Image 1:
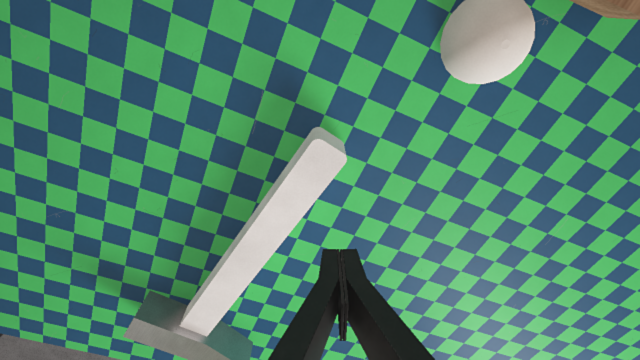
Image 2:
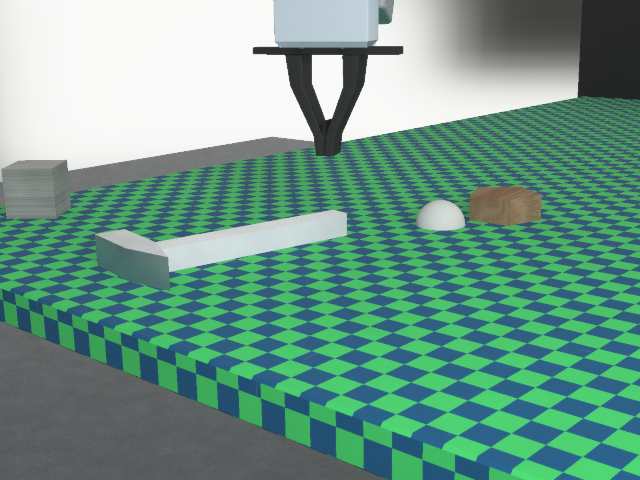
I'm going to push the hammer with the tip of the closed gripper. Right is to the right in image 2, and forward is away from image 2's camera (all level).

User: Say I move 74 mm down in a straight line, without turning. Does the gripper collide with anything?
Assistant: Yes
